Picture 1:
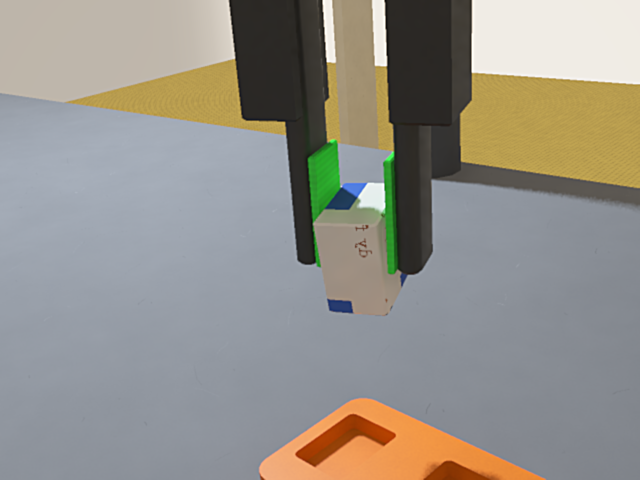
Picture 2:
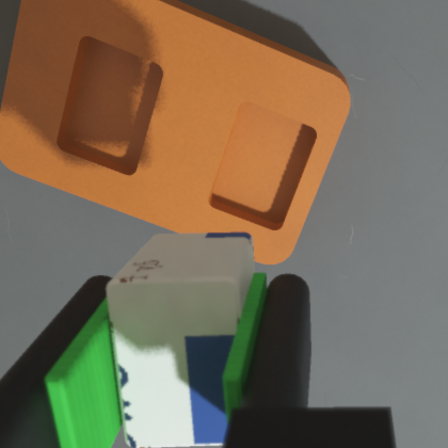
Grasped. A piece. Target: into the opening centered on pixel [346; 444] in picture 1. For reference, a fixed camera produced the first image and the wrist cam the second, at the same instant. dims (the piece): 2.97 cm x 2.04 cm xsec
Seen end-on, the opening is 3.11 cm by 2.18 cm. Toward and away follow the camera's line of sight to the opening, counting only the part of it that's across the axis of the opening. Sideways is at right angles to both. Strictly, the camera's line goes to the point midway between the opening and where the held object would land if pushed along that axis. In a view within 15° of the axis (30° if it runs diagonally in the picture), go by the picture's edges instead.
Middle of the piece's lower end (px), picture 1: (371, 290)
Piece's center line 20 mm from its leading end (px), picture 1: (363, 237)
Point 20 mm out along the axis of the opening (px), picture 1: (342, 395)
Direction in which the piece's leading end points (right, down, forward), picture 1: [0.15, 0.87, 0.46]
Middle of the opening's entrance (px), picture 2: (261, 168)
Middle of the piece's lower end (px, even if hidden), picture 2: (207, 302)
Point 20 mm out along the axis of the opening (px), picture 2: (253, 188)
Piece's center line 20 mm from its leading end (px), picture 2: (191, 338)
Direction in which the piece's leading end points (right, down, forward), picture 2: [-0.05, -0.31, 0.95]
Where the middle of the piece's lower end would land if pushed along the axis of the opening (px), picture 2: (240, 222)
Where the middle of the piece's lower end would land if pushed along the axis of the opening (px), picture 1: (377, 422)
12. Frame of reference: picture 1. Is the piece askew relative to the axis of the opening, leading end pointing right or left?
Right
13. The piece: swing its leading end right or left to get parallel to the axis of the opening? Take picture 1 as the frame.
Left
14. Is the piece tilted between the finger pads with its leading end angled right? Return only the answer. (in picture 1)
Yes
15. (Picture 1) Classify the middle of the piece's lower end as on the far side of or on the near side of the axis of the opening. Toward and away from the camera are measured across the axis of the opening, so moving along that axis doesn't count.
Far side
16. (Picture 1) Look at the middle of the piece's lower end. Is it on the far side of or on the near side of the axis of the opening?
Far side
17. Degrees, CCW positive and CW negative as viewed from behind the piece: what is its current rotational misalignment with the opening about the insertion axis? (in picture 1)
23°
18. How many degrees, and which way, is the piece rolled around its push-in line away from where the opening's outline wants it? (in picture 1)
23° counterclockwise.
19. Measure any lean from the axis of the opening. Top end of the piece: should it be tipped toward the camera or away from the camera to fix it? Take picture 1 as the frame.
away
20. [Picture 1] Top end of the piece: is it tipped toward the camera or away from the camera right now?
toward
